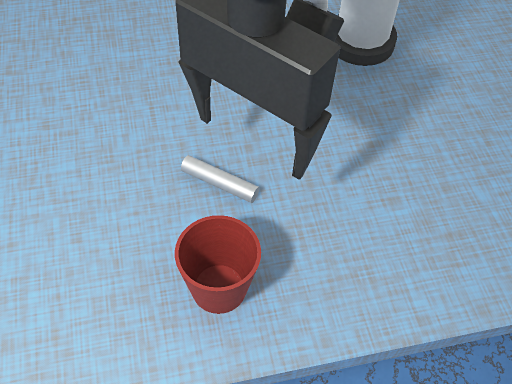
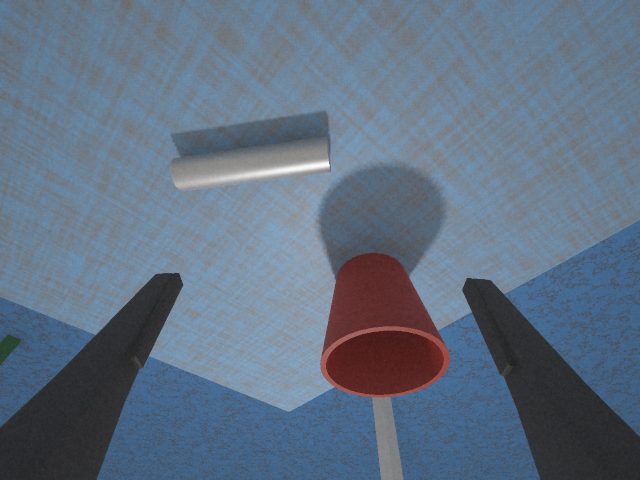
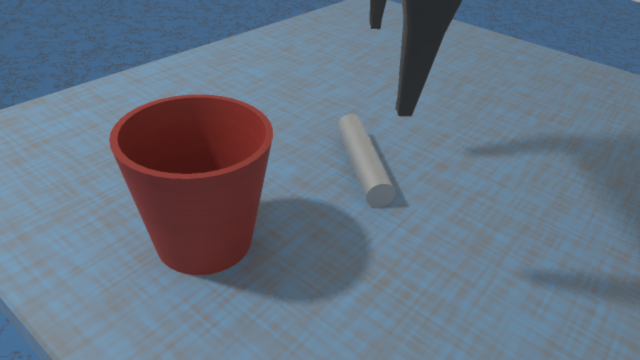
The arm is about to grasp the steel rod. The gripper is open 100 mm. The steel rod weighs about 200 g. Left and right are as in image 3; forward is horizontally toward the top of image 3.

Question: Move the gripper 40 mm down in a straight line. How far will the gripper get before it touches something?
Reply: All the way
